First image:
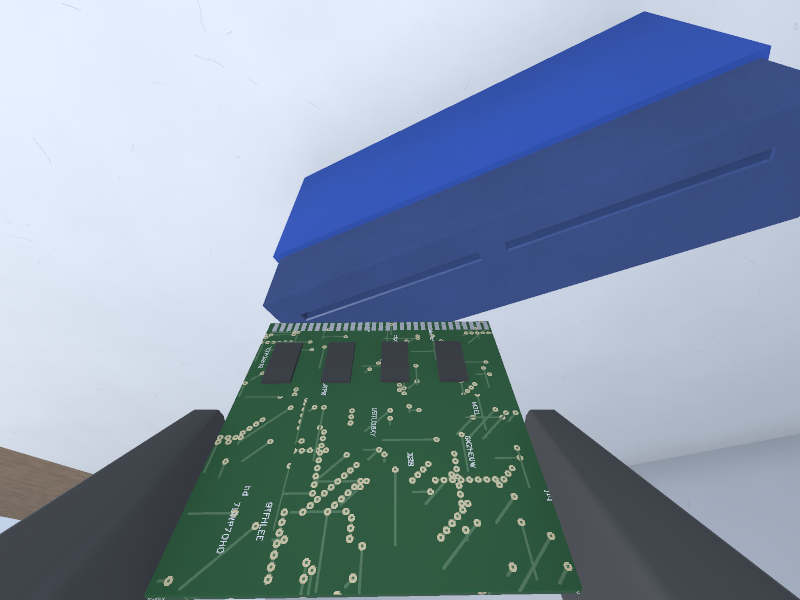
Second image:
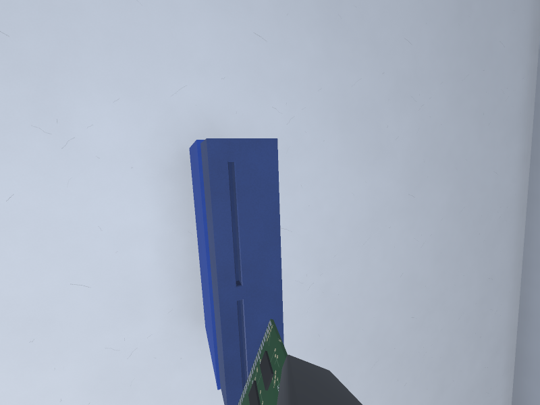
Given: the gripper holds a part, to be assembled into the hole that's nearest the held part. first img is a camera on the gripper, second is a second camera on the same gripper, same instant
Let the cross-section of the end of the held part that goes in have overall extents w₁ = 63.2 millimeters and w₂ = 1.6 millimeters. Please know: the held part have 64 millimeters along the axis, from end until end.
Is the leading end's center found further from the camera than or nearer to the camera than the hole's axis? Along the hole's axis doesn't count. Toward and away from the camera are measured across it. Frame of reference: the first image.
Nearer

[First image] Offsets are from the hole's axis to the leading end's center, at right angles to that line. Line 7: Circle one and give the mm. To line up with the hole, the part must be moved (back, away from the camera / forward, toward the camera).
Back, away from the camera, 1.7 mm

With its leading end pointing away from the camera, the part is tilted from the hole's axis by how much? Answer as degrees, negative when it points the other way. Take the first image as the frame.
10.7

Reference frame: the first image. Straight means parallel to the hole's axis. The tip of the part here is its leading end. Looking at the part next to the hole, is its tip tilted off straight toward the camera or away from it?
Its tip is tilted off away from the camera.

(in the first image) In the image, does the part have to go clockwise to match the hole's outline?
No.

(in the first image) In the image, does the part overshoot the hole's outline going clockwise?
Yes.
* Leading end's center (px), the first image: x=379, y=323
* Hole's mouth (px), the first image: x=384, y=289
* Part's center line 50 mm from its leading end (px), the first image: x=370, y=498
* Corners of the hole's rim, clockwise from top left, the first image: x=301, y=315, x=478, y=252, x=481, y=259, x=306, y=320
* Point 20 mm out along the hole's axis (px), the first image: x=382, y=336
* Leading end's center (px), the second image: x=248, y=379
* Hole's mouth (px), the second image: x=243, y=354
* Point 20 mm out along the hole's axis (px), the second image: x=254, y=384
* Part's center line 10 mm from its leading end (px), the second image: x=251, y=397
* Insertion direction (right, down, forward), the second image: [-0.37, -0.14, 0.92]
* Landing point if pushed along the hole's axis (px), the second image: x=240, y=355
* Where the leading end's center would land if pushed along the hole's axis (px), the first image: x=381, y=285

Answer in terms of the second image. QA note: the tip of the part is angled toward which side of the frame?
Right

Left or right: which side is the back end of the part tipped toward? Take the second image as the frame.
Left
